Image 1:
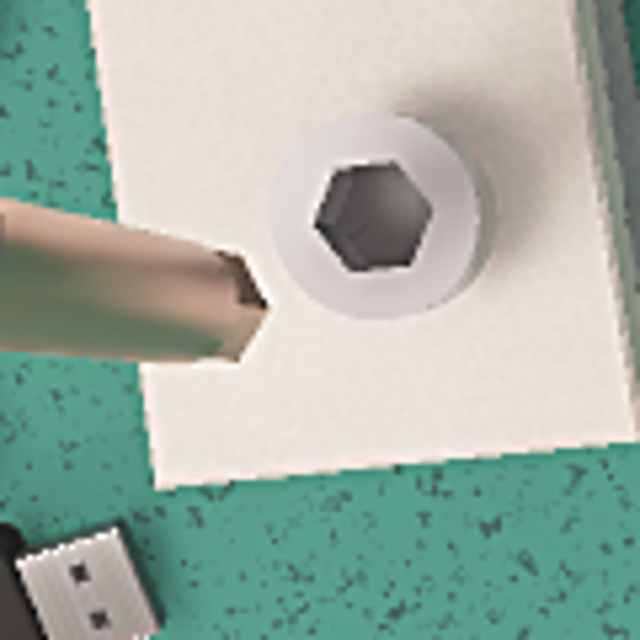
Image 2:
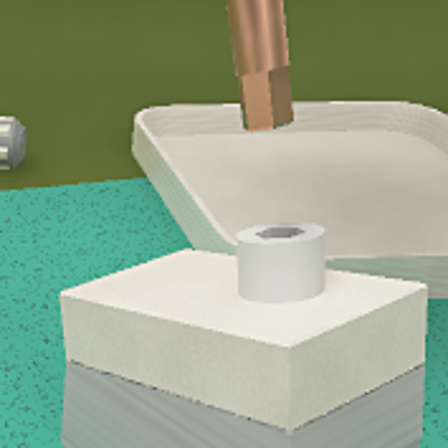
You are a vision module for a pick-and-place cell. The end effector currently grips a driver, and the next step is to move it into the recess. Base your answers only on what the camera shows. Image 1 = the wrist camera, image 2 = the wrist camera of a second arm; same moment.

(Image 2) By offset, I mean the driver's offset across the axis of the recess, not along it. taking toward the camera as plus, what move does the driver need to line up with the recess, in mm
-11 mm
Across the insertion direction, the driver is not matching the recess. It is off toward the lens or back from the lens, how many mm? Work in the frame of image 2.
Toward the lens, 11 mm.
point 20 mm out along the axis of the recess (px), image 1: (330, 219)
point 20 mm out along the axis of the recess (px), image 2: (278, 129)
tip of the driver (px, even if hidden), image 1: (212, 307)
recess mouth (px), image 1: (373, 216)
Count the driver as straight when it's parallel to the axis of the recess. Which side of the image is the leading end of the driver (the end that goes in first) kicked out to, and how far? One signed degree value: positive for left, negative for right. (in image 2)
-5.1°
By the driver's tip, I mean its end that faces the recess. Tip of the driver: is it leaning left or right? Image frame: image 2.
Right.
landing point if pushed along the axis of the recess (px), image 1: (268, 297)
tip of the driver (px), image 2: (268, 127)
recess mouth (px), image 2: (280, 232)
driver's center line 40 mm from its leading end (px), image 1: (48, 281)
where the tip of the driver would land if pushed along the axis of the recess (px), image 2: (271, 247)
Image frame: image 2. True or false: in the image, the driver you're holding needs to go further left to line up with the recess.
False
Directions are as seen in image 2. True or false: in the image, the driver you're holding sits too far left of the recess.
True
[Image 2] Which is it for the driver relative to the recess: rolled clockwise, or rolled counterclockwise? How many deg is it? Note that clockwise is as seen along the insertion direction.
clockwise, 9.1 deg
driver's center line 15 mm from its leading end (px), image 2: (258, 40)
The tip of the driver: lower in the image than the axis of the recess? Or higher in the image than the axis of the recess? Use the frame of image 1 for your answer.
lower
